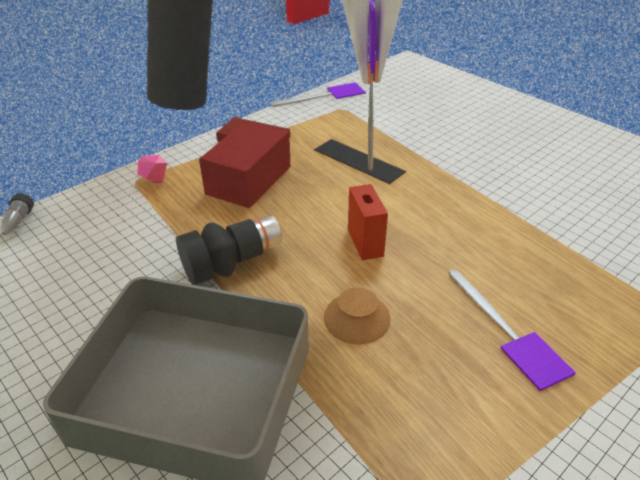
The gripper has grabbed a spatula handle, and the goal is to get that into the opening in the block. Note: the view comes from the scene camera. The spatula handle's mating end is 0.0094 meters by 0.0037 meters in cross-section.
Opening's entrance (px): (367, 199)
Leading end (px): (370, 168)
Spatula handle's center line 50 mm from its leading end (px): (371, 105)
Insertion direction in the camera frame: [0.00, 0.77, 0.64]
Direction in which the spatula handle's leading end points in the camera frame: [0.04, 0.83, 0.55]
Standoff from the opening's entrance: 3.0 cm
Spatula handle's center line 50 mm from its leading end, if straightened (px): (374, 108)
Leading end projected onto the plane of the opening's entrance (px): (368, 200)
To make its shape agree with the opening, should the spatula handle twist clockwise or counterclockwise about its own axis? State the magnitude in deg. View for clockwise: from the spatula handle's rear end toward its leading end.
Hard to tell from this view: somewhere between 3 degrees clockwise and 31 degrees counterclockwise. I'd look again from closer, or from another side.
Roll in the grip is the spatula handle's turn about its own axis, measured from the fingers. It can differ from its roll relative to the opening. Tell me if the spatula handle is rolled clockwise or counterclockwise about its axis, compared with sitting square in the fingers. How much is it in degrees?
Can't tell exactly from this view: somewhere between 44 degrees clockwise and 10 degrees clockwise. I'd look again from closer, or from another side.
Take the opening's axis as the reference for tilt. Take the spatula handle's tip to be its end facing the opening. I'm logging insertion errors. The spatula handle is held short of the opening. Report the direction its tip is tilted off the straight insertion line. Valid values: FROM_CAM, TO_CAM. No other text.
TO_CAM
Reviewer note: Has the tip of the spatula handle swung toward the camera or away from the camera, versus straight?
The tip has swung 6° toward the camera.
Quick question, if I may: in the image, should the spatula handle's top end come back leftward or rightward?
It should come back 3° rightward.
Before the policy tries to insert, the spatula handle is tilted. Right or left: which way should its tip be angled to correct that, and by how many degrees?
Left, 3 degrees
